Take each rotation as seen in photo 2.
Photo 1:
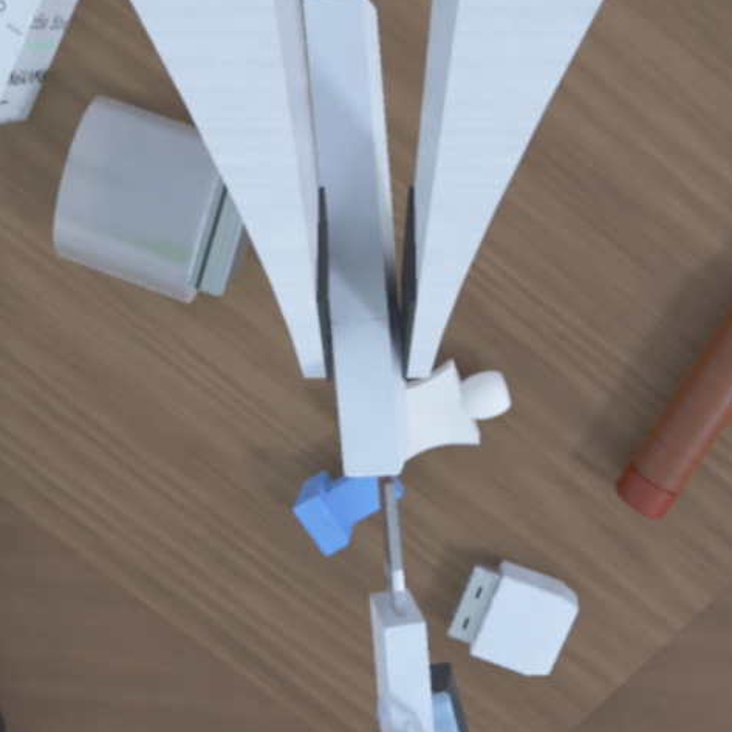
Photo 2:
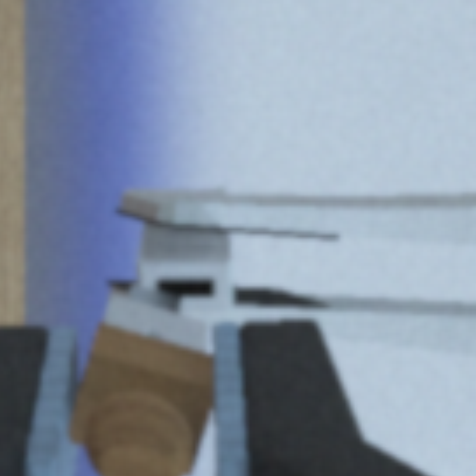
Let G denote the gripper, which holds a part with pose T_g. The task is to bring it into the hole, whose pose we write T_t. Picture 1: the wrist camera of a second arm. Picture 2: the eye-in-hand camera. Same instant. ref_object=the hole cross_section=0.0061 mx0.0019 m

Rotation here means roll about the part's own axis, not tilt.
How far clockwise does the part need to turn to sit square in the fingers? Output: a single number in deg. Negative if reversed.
-18
